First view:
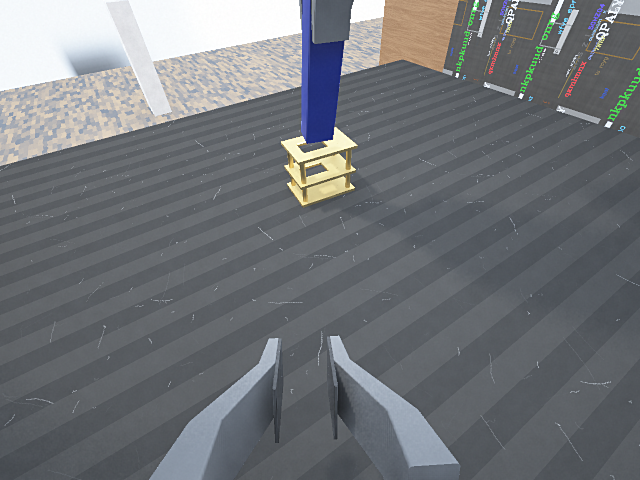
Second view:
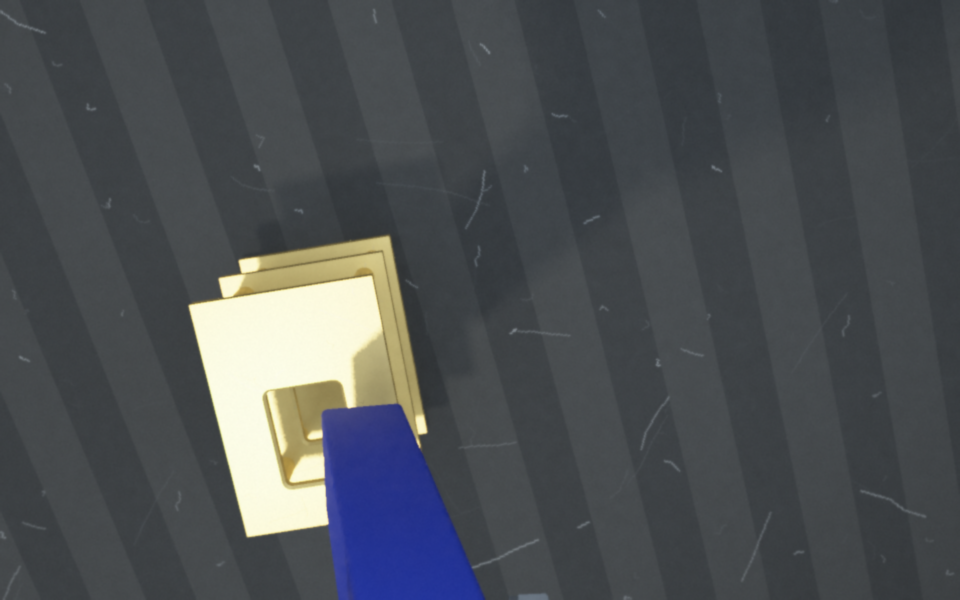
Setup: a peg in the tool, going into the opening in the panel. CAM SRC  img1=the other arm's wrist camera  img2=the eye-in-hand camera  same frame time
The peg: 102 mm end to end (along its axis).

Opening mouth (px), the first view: (312, 145)
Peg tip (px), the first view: (317, 135)
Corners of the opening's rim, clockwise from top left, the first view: (296, 144), (319, 137), (328, 146), (304, 152)
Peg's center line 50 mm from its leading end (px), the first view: (320, 75)
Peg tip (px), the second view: (364, 458)
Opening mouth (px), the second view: (312, 435)
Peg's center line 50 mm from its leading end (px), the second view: (394, 573)
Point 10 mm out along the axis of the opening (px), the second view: (304, 453)
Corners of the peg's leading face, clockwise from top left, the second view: (320, 409), (402, 403), (405, 506), (326, 514)
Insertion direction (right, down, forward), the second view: [-0.01, -0.26, 0.97]
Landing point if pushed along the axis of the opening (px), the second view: (371, 430)
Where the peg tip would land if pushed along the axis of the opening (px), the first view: (317, 152)

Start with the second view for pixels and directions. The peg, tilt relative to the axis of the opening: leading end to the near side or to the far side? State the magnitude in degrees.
Far side, 6.2°

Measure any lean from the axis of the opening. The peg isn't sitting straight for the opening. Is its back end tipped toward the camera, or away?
Toward

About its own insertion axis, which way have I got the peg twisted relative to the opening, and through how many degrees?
Clockwise, through 9.0 degrees.

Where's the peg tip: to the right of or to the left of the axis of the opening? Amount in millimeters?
Right, 13 mm

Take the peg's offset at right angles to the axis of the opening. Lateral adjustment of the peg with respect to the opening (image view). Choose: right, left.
Left

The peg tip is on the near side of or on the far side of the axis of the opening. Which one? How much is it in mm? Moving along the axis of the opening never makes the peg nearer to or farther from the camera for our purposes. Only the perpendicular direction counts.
Near side, 6 mm

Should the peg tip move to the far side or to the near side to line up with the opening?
Far side

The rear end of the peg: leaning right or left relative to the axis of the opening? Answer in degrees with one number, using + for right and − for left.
10.5

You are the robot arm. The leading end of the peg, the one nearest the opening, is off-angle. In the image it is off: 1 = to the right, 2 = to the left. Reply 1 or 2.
2

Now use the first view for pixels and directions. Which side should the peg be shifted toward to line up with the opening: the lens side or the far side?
the far side

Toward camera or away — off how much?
13 mm toward the camera.
